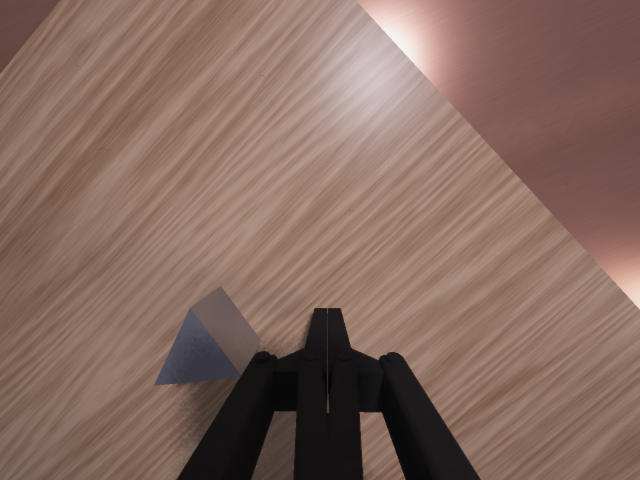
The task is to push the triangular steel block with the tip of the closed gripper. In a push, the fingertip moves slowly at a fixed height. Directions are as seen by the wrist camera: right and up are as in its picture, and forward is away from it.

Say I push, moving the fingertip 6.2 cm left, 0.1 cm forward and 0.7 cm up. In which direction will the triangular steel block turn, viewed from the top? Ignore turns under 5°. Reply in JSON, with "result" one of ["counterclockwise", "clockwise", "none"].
{"result": "counterclockwise"}

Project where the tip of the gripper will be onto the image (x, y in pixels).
[196, 305]

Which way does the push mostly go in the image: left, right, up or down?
left

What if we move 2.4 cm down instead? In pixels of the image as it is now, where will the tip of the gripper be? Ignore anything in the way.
[327, 372]

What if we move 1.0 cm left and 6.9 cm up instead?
[306, 174]

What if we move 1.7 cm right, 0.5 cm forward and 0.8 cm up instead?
[362, 301]
